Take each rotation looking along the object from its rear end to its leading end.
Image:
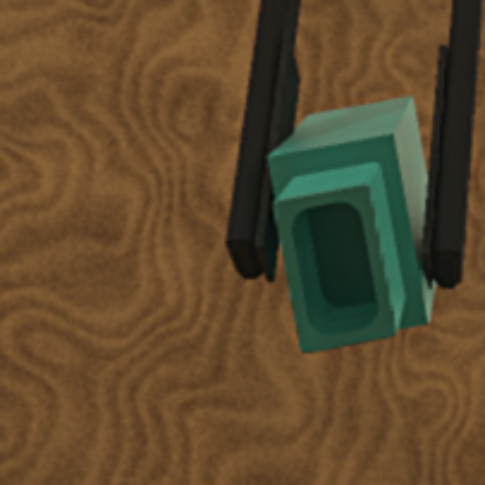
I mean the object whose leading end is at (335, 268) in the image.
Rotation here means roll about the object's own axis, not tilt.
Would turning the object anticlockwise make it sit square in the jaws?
yes
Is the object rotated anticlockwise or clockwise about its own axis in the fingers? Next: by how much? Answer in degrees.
clockwise, 14°
